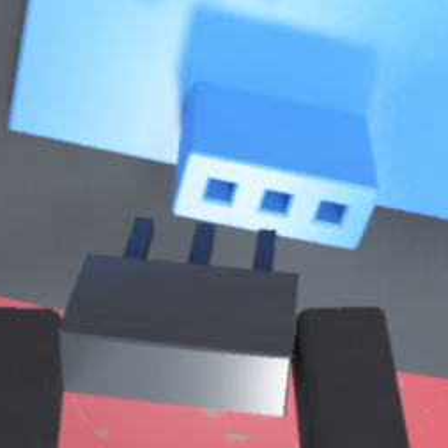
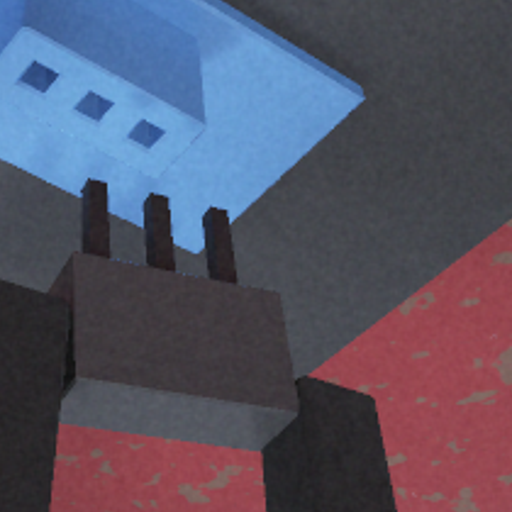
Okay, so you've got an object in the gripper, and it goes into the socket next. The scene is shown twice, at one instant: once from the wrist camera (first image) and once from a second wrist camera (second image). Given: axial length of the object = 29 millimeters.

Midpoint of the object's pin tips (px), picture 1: [205, 231]
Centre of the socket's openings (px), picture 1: [275, 203]
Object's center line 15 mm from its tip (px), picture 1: [189, 301]
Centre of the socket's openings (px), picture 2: [94, 108]
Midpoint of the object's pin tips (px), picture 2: [155, 200]
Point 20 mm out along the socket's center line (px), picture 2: [89, 225]
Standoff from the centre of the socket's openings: 10 mm
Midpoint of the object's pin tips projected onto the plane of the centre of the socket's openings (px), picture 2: [154, 146]
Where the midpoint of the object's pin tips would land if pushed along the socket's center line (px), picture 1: [208, 185]
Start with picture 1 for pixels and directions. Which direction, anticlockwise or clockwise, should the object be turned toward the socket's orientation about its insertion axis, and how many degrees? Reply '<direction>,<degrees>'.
clockwise,12
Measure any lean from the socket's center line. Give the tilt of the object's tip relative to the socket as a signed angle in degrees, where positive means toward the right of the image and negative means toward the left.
+5°
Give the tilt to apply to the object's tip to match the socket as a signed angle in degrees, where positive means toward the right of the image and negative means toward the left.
-5°
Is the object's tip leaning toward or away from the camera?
It's leaning away from the camera.
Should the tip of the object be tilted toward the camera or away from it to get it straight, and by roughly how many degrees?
Toward the camera, 5°
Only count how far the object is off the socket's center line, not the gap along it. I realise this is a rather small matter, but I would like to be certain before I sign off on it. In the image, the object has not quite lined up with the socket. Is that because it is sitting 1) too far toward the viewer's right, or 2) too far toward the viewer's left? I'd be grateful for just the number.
2
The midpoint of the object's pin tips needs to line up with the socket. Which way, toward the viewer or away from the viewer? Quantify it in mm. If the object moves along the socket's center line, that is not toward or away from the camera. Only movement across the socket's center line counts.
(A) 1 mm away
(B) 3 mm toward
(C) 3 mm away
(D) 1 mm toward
C
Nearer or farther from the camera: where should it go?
farther
